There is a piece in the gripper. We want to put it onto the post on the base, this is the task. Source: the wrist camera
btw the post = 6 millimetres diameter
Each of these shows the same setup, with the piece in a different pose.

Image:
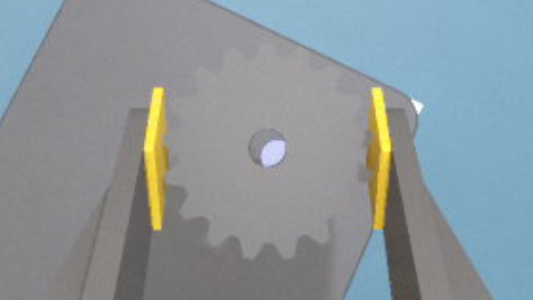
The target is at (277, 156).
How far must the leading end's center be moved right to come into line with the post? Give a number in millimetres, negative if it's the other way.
1.8
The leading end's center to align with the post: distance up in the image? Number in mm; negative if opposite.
-1.8
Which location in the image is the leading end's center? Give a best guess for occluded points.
(267, 147)

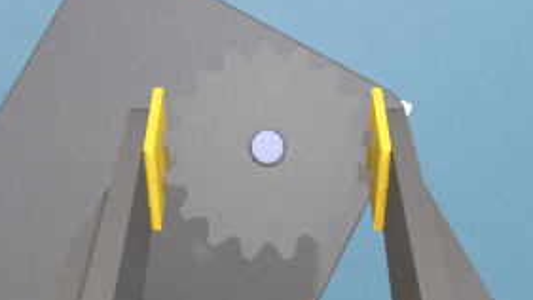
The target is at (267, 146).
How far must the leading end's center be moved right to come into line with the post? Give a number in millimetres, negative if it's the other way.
0.0
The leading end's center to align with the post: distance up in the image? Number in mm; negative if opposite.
0.0
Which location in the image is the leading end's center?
(267, 147)

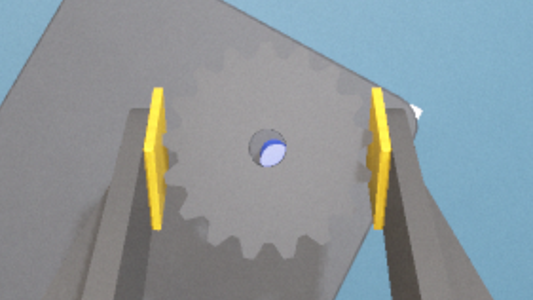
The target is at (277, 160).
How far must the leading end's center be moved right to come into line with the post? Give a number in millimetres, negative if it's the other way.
1.9
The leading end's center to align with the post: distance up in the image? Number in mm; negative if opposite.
-2.8
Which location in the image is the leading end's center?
(267, 147)

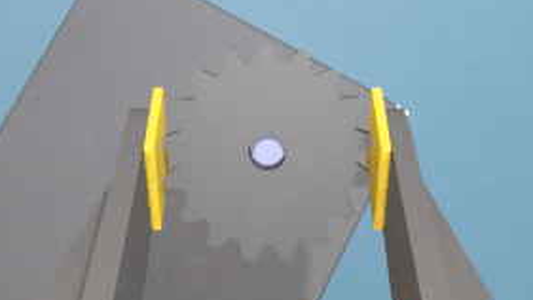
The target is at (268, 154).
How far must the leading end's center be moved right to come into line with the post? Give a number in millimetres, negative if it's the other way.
0.1
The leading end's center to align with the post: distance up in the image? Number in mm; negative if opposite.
-2.0
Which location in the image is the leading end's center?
(267, 146)

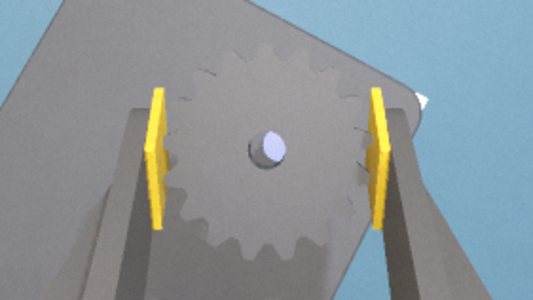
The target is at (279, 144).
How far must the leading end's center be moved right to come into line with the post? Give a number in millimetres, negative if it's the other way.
2.0
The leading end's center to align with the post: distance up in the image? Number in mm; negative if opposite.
0.0
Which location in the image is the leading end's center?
(267, 147)

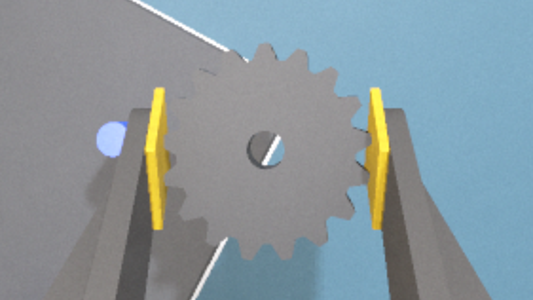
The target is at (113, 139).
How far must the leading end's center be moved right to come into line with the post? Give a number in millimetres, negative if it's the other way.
-28.0
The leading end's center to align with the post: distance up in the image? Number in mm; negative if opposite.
1.2
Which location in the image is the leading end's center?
(268, 147)

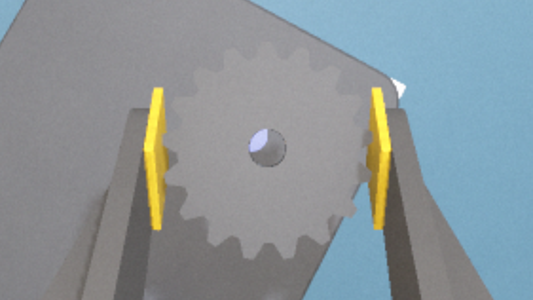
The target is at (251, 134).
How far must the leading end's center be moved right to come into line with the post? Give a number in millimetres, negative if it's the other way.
-2.9
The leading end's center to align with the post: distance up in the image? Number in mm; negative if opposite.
1.8
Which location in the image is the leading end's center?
(267, 147)

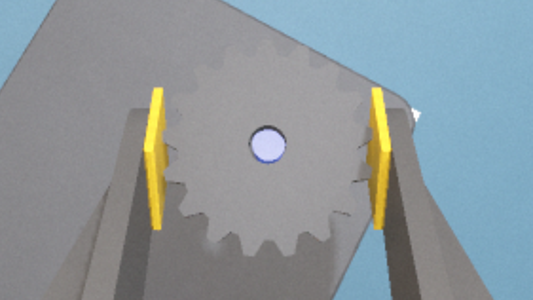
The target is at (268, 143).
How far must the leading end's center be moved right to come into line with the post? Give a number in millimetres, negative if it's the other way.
0.2
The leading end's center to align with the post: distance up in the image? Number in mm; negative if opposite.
1.2
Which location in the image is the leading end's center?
(267, 148)
